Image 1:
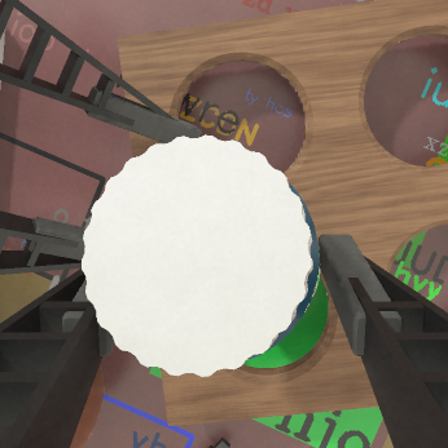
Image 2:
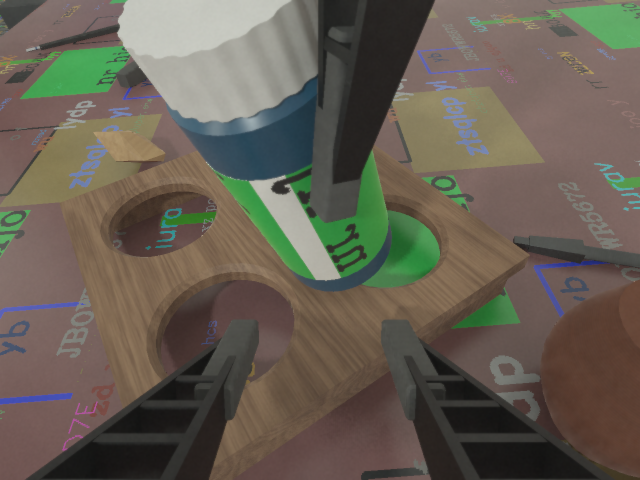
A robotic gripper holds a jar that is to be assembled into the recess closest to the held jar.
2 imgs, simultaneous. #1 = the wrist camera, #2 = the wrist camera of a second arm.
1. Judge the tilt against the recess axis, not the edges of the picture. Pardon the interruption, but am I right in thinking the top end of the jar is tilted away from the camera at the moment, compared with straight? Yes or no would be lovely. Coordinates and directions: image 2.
No

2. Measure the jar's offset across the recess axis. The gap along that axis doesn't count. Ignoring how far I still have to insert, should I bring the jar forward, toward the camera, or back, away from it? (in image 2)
I should bring it back.

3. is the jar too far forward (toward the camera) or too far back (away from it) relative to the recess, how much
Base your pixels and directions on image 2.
too far forward, 9.2 mm

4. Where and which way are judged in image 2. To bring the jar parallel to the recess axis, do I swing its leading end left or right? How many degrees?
10.9° left

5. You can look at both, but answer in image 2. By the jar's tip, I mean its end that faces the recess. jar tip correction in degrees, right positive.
-10.9
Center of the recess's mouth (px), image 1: [264, 313]
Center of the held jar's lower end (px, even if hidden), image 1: [261, 264]
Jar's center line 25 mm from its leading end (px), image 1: [249, 261]
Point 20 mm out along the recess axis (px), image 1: [264, 340]
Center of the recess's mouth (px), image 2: [381, 236]
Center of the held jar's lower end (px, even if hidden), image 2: [338, 243]
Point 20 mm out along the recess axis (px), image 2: [384, 190]
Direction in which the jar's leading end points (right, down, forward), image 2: [0.26, 0.48, 0.84]
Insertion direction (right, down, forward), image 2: [0.06, 0.69, 0.72]
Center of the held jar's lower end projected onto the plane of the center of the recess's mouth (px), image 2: [338, 255]
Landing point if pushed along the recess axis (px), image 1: [261, 258]

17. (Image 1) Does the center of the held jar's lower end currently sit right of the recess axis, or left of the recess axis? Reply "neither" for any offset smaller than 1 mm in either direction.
neither

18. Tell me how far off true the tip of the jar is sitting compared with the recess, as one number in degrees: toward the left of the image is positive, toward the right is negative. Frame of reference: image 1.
-6.5°
